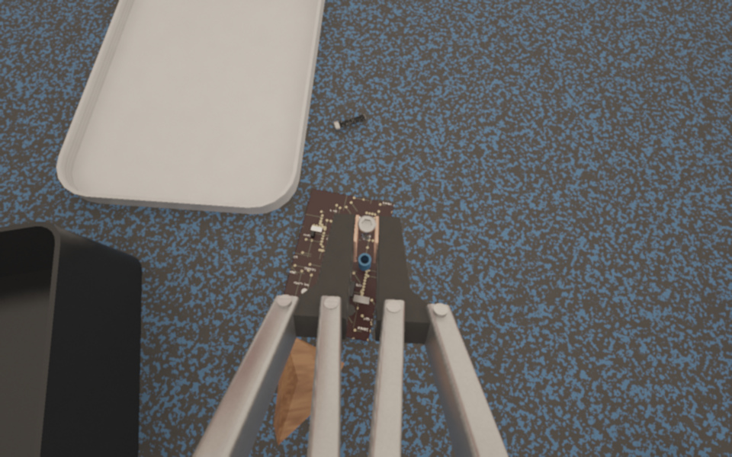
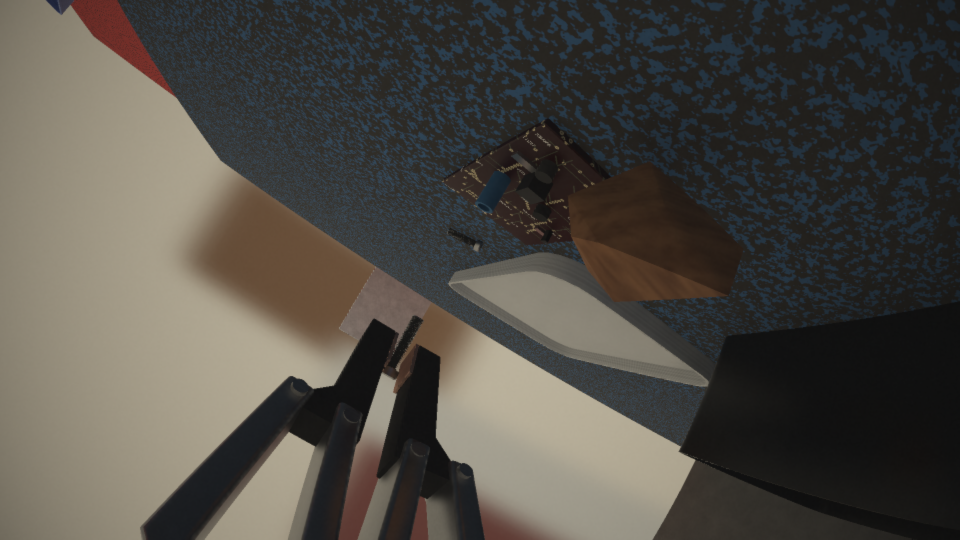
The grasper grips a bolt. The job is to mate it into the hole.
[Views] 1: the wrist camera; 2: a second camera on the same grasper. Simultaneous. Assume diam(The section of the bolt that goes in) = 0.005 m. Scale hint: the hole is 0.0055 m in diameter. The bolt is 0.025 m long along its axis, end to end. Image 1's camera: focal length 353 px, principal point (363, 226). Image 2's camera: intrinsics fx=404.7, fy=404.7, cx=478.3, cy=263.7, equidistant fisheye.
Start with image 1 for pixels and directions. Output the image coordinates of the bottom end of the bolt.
(366, 235)

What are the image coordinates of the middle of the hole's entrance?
(364, 259)

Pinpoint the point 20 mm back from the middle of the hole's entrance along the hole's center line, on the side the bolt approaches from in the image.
(365, 251)

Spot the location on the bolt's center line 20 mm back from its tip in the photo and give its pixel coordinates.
(366, 226)

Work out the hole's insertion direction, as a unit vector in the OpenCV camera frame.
[-0.01, 0.32, 0.95]

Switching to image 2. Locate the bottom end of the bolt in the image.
(418, 317)

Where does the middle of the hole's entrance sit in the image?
(483, 207)

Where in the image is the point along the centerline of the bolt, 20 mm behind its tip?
(392, 364)

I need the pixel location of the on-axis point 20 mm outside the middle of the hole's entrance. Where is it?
(458, 249)

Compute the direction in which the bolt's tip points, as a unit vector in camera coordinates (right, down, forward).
[0.45, -0.83, 0.33]

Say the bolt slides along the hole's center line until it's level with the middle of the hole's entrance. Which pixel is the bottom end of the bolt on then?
(483, 207)

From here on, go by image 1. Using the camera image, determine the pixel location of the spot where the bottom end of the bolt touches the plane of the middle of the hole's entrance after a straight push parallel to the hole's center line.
(364, 259)

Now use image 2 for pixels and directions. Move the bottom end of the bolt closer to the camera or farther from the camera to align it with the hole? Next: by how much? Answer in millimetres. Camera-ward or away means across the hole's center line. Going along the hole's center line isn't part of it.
0.0 mm

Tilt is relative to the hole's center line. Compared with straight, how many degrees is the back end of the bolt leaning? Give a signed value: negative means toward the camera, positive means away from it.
-6°

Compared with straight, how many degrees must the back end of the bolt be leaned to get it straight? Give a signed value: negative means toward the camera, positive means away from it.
+6°

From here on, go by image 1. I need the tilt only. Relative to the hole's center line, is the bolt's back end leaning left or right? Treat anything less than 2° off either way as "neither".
neither

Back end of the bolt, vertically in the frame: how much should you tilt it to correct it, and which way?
6°, up
